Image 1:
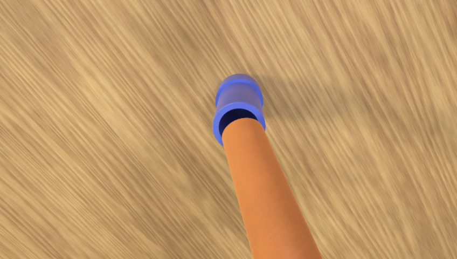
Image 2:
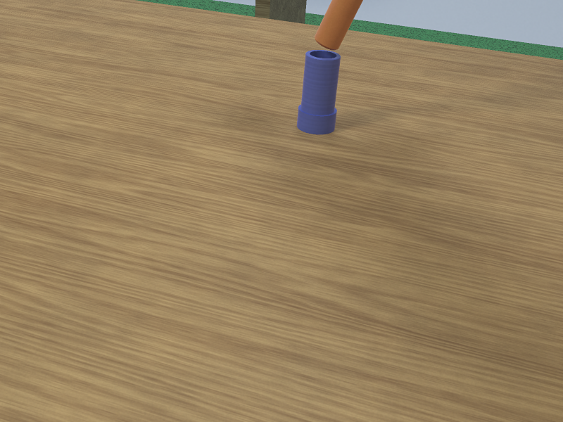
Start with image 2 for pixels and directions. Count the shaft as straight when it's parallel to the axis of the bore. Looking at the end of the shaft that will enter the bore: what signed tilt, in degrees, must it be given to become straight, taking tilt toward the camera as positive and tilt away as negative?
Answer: 3°
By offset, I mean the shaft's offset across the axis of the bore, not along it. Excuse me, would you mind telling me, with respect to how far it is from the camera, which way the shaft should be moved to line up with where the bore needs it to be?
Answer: Nearer the camera
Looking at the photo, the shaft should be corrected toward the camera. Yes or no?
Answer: Yes
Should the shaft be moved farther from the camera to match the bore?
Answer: No
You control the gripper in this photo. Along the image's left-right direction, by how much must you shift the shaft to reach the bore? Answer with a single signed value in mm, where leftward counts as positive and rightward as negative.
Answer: +1 mm
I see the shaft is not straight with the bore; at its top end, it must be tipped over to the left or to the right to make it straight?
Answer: It must be tipped to the left.
